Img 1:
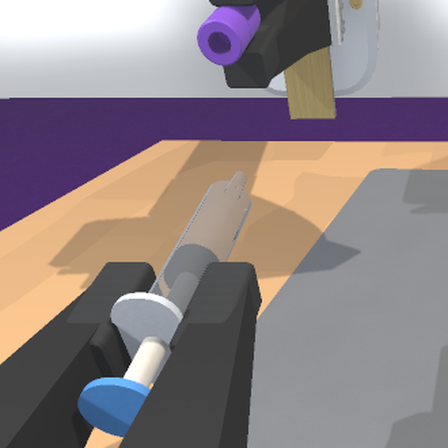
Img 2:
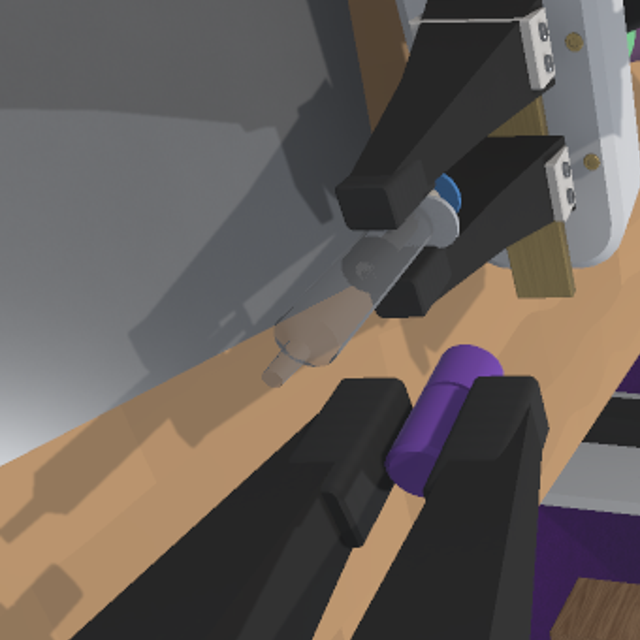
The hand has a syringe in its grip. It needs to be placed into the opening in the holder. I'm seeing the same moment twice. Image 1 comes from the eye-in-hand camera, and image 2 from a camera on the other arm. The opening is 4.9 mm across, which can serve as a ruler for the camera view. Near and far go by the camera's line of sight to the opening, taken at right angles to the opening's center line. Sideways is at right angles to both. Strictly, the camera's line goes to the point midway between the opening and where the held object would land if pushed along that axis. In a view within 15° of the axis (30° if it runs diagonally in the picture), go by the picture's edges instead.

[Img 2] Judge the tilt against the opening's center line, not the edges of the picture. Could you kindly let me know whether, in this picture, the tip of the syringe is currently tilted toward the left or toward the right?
The tip is tilted toward the left.

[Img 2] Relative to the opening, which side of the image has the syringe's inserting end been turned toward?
Left

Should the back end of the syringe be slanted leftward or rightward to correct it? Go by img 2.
It should be slanted leftward.

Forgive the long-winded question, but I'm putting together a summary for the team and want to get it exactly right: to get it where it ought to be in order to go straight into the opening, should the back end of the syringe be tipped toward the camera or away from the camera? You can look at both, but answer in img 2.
Toward

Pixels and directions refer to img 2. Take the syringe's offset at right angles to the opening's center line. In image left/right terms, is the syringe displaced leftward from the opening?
Yes

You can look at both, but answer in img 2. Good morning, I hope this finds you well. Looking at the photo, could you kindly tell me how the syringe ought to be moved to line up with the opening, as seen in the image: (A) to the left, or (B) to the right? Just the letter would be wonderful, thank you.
B

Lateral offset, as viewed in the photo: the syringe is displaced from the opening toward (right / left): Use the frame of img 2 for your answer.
Left

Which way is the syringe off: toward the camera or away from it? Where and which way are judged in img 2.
Away from the camera, 21.6 mm.

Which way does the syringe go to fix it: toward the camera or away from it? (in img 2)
Toward the camera, 21.6 mm.

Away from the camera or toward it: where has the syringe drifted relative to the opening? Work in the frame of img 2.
Away from it
